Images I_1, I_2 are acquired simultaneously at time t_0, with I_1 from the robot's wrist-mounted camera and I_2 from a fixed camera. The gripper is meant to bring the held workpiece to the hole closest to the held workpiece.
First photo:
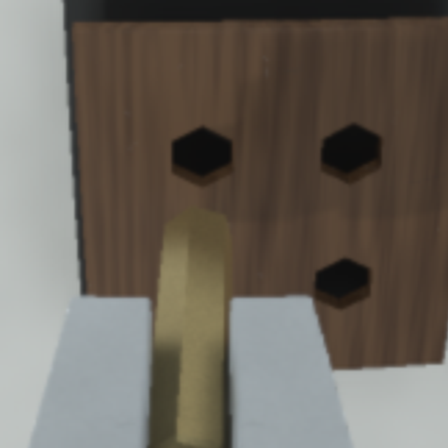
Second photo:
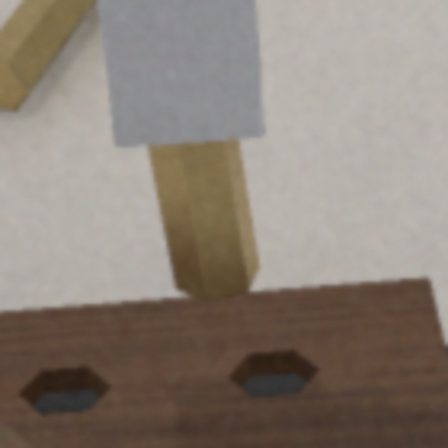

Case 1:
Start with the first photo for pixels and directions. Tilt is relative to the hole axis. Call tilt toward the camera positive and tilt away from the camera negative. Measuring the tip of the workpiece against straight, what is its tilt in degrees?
+5°
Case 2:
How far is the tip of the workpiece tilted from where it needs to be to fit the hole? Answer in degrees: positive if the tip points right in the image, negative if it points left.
+2°
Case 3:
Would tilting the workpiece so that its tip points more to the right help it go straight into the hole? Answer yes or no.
no
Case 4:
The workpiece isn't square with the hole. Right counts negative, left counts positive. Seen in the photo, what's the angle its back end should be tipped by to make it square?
-2°
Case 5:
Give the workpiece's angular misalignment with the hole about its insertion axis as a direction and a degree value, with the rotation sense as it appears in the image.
anticlockwise 13 deg
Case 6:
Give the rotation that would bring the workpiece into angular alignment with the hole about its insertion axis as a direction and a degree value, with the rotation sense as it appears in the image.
clockwise 13 deg
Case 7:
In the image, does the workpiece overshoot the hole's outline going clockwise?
No.
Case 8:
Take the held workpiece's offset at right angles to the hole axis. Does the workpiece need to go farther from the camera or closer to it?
Closer to the camera, by 5 mm.
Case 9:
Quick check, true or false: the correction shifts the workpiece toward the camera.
True
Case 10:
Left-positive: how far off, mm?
1 mm
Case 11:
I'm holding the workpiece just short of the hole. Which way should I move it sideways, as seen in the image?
Right.
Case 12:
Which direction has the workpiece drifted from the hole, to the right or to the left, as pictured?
It has drifted to the left.
